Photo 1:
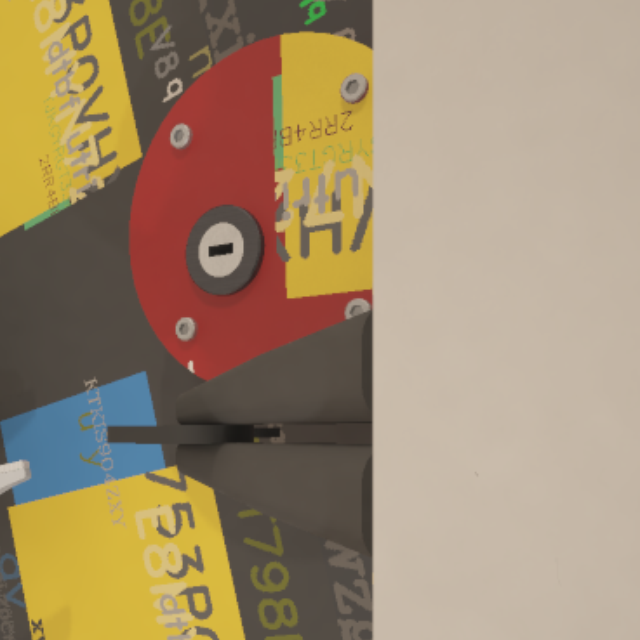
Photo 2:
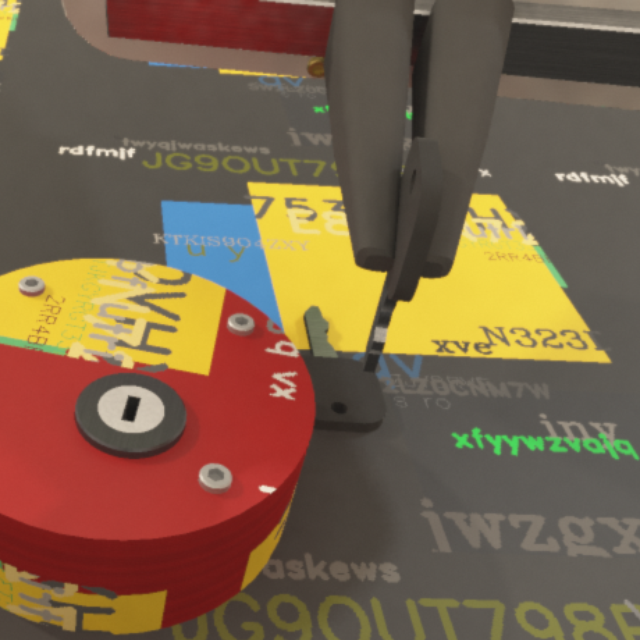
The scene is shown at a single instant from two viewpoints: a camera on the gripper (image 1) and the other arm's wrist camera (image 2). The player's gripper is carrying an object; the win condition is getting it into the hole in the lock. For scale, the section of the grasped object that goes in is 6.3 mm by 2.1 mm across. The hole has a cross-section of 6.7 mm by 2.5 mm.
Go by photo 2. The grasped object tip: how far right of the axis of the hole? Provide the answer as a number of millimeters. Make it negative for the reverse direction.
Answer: 40.9
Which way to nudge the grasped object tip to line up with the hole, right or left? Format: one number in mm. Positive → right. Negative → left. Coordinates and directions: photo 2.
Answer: -40.9
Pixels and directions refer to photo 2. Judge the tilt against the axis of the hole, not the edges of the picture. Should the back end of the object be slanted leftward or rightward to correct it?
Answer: It should be slanted rightward.
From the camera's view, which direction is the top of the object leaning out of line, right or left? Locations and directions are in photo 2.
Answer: Left
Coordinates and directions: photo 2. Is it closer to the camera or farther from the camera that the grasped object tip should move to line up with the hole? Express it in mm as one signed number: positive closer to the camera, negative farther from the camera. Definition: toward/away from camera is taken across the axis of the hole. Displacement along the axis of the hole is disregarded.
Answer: 18.6
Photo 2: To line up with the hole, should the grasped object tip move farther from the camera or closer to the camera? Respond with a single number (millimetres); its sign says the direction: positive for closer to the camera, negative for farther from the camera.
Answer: 18.6
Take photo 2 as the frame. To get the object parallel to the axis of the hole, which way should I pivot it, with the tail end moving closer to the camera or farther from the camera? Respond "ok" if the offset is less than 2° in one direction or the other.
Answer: ok
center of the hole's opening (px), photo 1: (220, 249)
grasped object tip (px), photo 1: (274, 432)
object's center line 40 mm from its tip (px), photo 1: (156, 434)
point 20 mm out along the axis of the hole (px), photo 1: (169, 237)
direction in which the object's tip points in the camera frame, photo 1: [0.63, -0.01, 0.78]
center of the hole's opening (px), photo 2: (131, 408)
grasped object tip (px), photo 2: (368, 368)
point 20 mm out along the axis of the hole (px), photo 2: (139, 324)
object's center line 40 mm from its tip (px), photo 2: (423, 182)
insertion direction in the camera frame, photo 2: [-0.06, 0.77, 0.64]
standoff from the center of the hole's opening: 6.4 mm
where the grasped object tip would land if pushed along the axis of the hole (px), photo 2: (360, 393)
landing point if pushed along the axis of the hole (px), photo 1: (288, 430)
